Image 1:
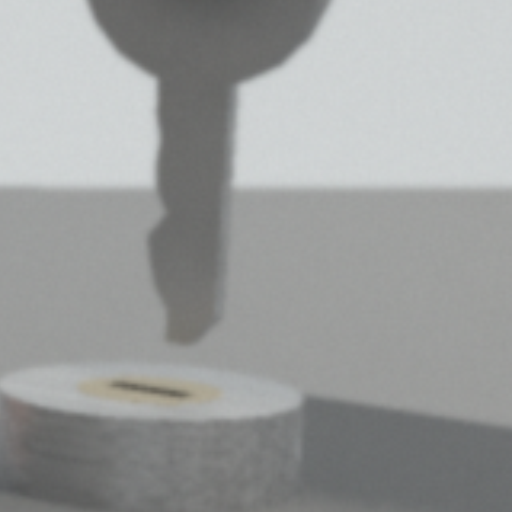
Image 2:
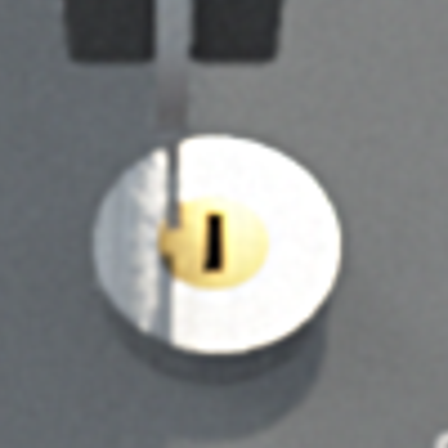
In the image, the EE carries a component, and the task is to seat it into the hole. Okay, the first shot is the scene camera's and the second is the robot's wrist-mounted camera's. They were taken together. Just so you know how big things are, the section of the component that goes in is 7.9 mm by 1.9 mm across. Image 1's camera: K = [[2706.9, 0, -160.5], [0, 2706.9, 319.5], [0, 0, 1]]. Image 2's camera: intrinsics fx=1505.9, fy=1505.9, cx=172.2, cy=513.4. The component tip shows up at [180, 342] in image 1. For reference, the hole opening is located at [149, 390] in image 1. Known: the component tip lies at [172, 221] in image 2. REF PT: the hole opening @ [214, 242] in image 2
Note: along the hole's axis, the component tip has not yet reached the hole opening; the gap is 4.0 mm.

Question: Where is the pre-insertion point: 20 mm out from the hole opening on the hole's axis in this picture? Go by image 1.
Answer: [159, 180]

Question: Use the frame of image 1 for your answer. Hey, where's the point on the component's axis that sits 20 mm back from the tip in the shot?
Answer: [193, 135]

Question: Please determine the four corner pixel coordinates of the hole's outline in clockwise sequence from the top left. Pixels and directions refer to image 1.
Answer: [103, 385], [118, 382], [196, 394], [180, 398]

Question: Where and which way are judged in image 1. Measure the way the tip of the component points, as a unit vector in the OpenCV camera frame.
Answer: [-0.04, 0.98, 0.17]

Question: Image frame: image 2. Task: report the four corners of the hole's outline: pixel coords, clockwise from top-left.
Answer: [205, 210], [227, 211], [224, 274], [202, 273]

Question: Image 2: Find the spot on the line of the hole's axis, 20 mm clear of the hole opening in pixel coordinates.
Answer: [219, 140]

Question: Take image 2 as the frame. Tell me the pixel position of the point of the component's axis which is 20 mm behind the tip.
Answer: [172, 112]

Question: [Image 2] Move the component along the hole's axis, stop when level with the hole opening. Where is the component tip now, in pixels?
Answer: [172, 240]

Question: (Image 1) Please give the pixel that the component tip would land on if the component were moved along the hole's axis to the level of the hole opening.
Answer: [178, 383]

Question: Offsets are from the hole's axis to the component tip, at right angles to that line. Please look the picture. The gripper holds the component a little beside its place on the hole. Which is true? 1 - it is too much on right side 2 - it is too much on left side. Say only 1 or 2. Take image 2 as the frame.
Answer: 2

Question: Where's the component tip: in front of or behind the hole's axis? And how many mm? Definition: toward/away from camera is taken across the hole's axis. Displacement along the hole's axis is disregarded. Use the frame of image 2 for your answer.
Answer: 0.2 mm behind

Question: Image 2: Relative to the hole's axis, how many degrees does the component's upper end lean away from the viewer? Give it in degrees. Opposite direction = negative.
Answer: 1

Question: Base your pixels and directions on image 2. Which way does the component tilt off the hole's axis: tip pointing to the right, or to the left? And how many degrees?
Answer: 0°

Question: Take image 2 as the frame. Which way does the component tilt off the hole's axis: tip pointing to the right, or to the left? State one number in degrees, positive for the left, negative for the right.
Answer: 0
